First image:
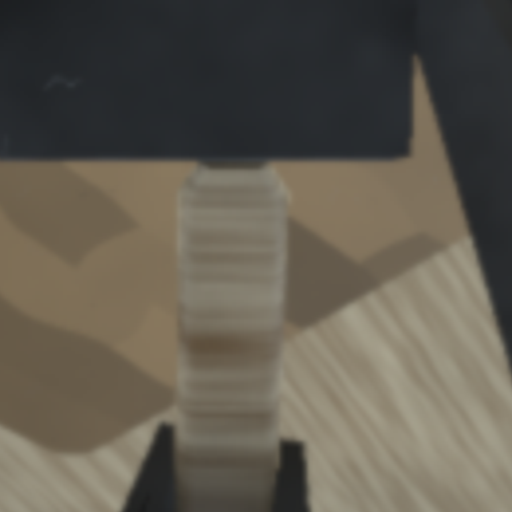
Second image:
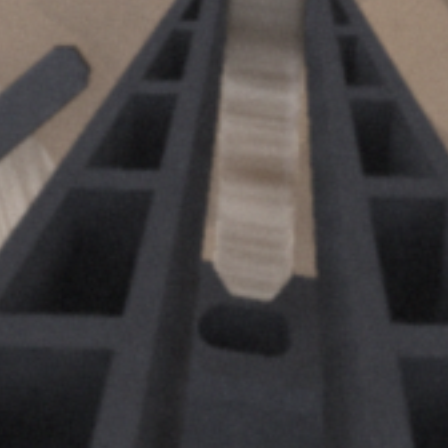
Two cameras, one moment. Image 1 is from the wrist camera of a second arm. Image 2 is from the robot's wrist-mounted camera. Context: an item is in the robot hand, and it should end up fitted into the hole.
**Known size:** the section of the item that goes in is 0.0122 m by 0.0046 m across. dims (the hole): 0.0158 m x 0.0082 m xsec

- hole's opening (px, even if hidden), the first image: x=238, y=114
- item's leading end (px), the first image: x=233, y=160
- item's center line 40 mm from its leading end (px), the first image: x=227, y=459
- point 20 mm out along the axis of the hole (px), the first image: x=237, y=282
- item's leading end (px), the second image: x=251, y=291
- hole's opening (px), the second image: x=246, y=329
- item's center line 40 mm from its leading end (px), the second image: x=264, y=53
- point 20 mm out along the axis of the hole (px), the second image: x=249, y=220
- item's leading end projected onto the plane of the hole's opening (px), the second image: x=250, y=323
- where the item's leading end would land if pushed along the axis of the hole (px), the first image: x=234, y=108
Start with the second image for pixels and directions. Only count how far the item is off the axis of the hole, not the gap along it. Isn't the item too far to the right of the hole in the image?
Yes
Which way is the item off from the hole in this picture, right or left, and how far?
Right, 1 mm
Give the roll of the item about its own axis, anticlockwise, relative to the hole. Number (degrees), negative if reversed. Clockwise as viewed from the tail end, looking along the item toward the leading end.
-0.2
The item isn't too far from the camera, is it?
Yes, it is.
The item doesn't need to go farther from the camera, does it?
No, it doesn't.
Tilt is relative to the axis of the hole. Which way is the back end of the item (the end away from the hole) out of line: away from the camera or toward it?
Away from the camera
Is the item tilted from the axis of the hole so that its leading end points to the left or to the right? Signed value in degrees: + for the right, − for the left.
-1.3
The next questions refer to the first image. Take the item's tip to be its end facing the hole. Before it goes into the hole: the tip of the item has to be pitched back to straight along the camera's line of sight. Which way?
Away from the lens
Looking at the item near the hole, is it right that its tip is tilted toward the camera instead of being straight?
Yes
